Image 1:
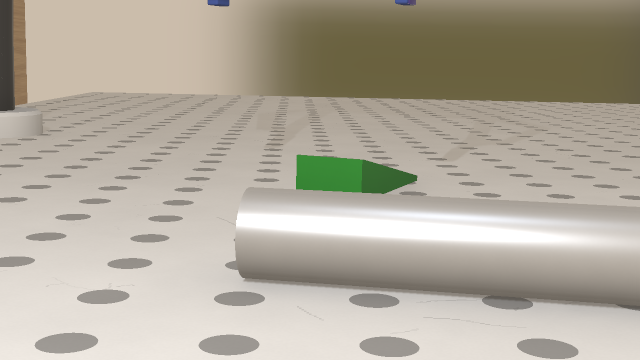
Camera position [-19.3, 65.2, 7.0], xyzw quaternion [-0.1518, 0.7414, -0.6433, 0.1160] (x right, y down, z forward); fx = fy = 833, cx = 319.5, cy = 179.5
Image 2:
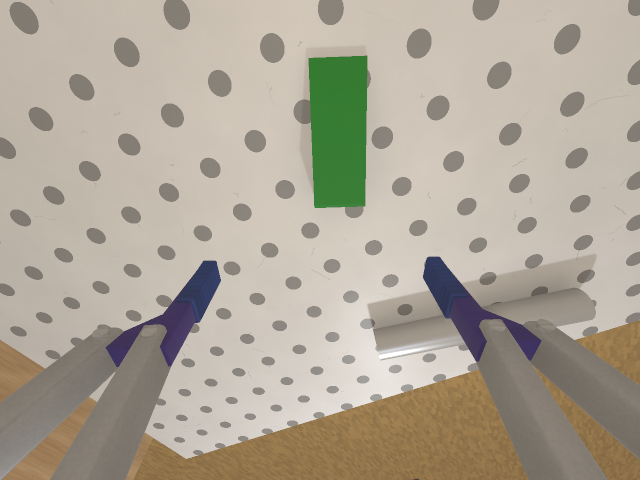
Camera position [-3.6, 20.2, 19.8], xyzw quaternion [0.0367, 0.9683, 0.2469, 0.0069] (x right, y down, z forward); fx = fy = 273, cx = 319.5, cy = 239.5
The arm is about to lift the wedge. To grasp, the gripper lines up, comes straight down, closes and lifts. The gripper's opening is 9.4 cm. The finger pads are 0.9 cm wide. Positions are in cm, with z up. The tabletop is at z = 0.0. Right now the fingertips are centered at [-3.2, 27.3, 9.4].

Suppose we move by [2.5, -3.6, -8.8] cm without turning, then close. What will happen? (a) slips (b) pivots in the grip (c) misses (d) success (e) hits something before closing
e

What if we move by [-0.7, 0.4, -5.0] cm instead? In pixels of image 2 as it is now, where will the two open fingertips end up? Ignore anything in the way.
[257, 228] and [407, 226]

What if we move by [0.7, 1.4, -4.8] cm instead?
[237, 246] and [384, 243]

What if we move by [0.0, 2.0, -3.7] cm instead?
[246, 262] and [400, 259]

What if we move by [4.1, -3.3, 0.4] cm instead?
[90, 214] and [330, 210]
